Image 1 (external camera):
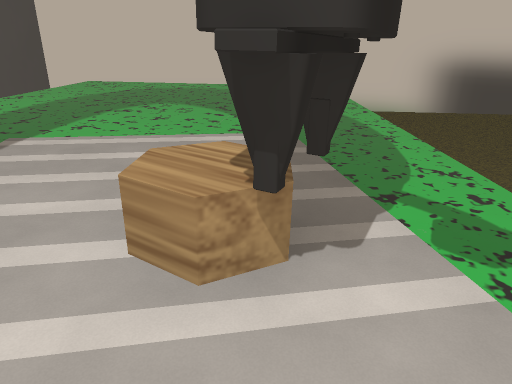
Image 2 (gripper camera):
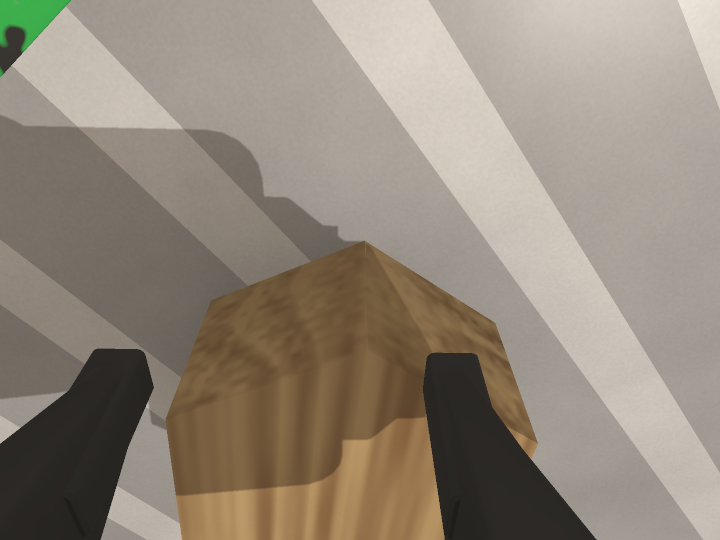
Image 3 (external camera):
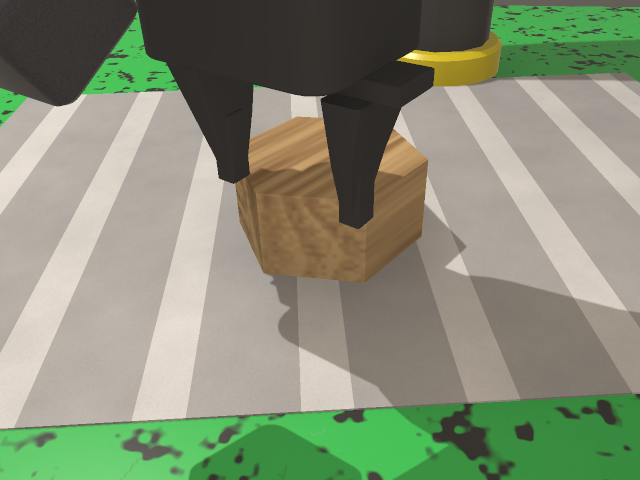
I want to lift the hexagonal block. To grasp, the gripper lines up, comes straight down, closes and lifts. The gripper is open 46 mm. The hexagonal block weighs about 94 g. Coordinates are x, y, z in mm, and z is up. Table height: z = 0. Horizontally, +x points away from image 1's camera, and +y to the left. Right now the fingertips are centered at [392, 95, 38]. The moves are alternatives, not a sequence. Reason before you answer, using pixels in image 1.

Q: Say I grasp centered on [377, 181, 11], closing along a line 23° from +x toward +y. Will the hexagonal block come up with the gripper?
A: Open fingertips: [90, 213] and [88, 265]
Their height above the table: 11 mm
Way in: clear.
Between the pads: nothing. They close 11 mm to the side of it.
Answer: No.

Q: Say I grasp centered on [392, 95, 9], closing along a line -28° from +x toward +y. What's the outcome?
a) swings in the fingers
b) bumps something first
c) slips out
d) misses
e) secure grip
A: Open fingertips: [271, 251] and [310, 210]
Their height above the table: 9 mm
Way in: a finger hits the hexagonal block at [262, 185].
Answer: b
